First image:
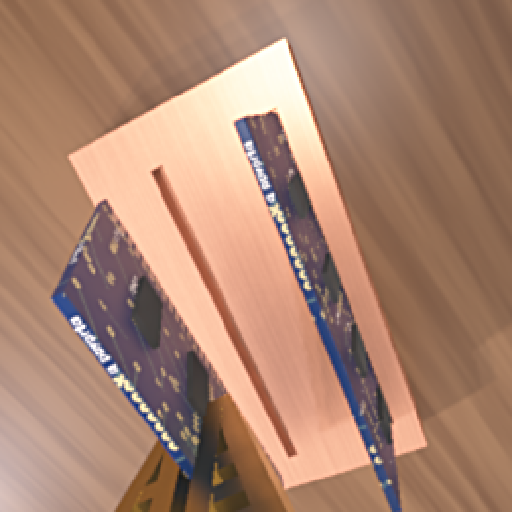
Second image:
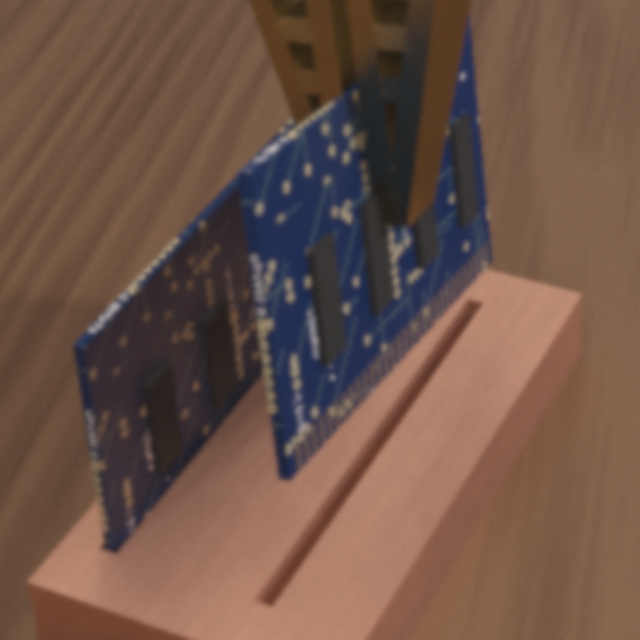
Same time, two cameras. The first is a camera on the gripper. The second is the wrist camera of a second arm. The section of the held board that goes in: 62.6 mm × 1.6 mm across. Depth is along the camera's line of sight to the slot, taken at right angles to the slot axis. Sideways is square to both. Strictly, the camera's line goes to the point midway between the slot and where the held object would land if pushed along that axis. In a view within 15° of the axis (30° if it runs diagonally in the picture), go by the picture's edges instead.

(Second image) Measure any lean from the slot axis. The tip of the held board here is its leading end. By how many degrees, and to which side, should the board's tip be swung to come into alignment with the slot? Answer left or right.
3.1 degrees, left
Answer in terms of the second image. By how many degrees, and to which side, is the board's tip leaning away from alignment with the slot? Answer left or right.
3.1 degrees, right
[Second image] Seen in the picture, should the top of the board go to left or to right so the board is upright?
right
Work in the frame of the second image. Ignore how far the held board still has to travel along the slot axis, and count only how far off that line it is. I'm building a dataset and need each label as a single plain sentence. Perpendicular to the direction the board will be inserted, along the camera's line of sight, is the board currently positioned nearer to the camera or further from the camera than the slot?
It is positioned nearer to the camera.
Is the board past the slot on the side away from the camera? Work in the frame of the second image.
No
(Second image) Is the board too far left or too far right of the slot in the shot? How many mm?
Right, 2.9 mm
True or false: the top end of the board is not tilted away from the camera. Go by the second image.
False
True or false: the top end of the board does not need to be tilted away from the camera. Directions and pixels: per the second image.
True
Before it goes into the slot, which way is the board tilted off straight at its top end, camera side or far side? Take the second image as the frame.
Far side
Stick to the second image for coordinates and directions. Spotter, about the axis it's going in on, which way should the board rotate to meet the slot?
Clockwise
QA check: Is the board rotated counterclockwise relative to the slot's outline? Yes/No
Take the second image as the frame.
Yes
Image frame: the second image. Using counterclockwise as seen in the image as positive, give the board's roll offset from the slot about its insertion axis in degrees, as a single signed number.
2.1
